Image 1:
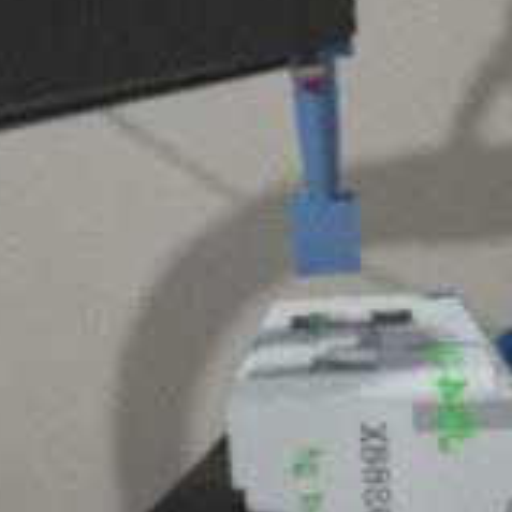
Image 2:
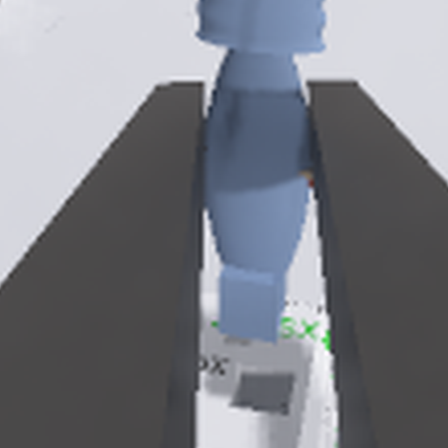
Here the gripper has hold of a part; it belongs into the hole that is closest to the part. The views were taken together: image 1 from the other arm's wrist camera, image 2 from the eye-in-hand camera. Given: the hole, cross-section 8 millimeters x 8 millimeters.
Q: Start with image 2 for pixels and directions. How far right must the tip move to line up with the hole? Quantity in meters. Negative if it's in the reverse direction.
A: 0.0010
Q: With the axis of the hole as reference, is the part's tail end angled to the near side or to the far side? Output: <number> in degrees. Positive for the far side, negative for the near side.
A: -1
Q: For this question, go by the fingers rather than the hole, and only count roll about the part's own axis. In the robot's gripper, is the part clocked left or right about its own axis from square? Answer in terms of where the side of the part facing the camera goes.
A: left
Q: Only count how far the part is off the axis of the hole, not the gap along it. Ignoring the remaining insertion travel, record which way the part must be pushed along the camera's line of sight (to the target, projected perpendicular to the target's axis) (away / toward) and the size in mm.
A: Away, 0.8 mm
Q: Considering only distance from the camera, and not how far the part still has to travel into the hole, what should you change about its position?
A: Move it farther from the camera
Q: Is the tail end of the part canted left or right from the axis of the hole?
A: right
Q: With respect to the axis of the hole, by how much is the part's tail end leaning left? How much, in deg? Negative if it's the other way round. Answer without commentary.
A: -3
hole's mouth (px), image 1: [342, 361]
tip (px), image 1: [329, 268]
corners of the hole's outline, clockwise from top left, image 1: [313, 354], [373, 351], [374, 368], [309, 371]
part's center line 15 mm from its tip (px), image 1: [320, 148]
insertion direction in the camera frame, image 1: [0.07, 0.98, 0.17]
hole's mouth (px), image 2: [262, 389]
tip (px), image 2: [252, 319]
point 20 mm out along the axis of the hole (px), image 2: [258, 263]
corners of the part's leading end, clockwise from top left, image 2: [229, 296], [285, 305], [276, 344], [218, 334]
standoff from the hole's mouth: 0.0119 m
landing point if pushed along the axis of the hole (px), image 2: [255, 393]
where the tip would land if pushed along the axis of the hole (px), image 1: [335, 359]
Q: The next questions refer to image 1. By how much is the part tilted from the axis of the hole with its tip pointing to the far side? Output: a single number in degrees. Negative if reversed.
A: 3
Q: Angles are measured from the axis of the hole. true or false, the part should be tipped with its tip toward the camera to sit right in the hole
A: true
